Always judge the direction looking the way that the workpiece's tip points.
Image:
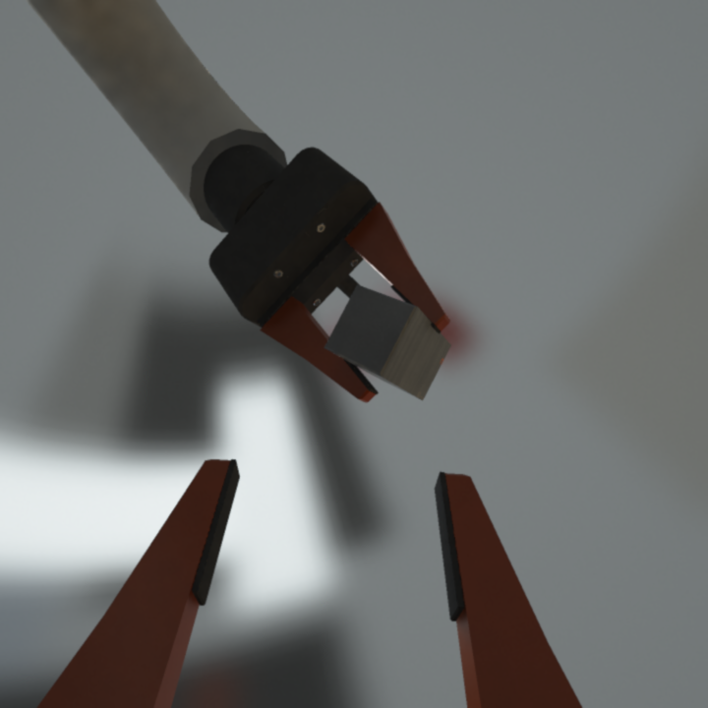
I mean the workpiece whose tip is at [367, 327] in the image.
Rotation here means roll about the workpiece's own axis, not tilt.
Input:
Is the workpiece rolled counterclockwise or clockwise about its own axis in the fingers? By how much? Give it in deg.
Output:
clockwise, 20 degrees
